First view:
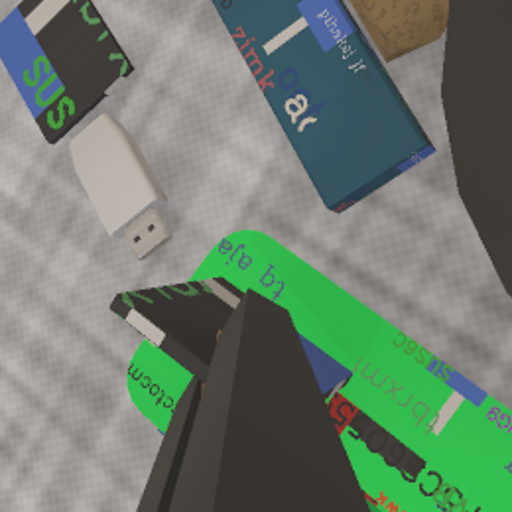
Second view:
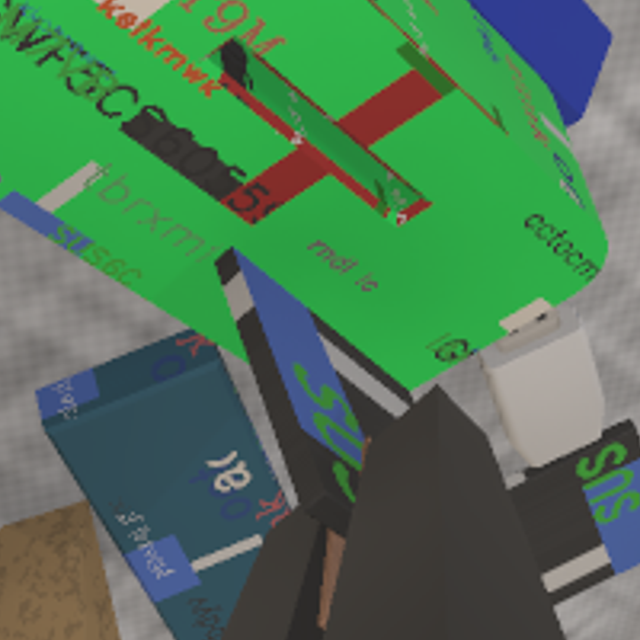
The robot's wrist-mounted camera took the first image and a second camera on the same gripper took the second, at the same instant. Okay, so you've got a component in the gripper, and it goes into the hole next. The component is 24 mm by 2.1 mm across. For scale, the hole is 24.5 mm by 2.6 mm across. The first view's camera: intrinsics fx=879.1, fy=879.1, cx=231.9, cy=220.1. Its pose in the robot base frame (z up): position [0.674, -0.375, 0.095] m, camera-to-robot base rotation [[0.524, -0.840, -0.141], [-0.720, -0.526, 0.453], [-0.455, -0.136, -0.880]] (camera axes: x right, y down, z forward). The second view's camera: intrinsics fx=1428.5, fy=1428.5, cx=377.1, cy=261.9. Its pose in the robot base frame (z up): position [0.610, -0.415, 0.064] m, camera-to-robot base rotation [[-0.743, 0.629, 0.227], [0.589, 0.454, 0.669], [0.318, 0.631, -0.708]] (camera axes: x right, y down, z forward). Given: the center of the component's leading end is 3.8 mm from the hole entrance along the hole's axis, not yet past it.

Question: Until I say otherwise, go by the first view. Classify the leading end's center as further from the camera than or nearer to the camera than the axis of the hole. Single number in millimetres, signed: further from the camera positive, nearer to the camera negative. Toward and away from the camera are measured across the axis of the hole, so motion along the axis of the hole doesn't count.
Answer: 10

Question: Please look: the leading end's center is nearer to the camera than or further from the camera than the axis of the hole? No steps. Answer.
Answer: further

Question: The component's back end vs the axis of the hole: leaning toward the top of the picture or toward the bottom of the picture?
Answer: down

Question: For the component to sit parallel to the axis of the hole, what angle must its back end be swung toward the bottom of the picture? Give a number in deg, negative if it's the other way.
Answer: -16

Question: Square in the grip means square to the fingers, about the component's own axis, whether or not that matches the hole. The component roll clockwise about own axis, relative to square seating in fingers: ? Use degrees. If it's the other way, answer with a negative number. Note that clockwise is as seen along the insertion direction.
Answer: 0
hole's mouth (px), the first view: [311, 465]
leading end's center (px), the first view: [282, 329]
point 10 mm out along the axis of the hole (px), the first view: [291, 461]
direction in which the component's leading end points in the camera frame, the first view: [0.37, 0.00, 0.93]
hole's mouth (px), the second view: [322, 139]
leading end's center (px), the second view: [315, 328]
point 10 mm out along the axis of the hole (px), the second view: [342, 229]
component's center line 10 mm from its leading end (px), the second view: [344, 394]
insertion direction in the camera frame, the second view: [-0.17, -0.74, 0.65]
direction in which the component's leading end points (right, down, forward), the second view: [-0.27, -0.51, 0.81]
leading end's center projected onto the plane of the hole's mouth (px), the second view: [309, 295]
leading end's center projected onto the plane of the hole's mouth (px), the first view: [290, 333]

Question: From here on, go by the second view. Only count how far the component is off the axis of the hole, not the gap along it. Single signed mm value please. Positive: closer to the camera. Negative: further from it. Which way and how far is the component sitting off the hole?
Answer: -19

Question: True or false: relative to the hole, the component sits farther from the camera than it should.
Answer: True
